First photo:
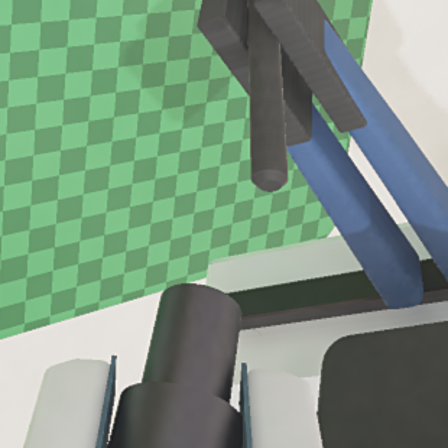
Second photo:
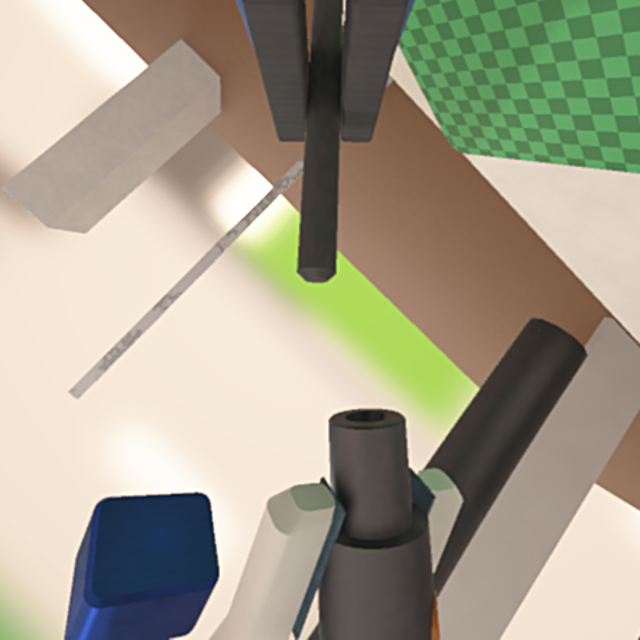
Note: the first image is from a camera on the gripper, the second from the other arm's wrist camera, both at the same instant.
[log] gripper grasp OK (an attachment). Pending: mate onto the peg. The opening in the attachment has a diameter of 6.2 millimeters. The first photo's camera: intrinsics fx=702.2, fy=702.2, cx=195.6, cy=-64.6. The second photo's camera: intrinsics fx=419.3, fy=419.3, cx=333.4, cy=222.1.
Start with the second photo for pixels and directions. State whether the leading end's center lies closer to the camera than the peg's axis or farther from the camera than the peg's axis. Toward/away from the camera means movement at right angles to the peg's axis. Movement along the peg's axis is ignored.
Farther
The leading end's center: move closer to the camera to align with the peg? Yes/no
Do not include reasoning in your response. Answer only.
Yes
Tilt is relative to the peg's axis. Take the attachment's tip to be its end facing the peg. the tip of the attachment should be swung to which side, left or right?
right
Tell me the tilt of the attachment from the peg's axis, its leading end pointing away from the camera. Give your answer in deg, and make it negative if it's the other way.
-9.3
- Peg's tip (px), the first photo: [269, 186]
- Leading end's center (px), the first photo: [201, 304]
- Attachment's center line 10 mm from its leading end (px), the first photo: [186, 387]
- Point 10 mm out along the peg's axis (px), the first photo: [272, 252]
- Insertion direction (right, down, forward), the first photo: [0.04, -0.66, 0.75]
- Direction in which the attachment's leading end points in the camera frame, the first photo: [0.18, -0.58, 0.80]
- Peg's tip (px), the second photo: [316, 280]
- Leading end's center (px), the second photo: [366, 416]
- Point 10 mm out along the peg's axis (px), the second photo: [313, 354]
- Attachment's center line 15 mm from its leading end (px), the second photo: [372, 537]
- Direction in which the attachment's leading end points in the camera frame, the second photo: [-0.04, -0.98, 0.20]
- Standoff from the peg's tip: 18 mm
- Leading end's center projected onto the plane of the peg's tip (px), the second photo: [366, 291]
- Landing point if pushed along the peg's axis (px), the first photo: [205, 179]
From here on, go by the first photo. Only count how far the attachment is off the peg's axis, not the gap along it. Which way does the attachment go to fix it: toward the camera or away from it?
Away from the camera, 2 mm.
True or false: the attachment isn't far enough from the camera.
True
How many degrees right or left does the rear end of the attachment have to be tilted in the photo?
8.0° right.
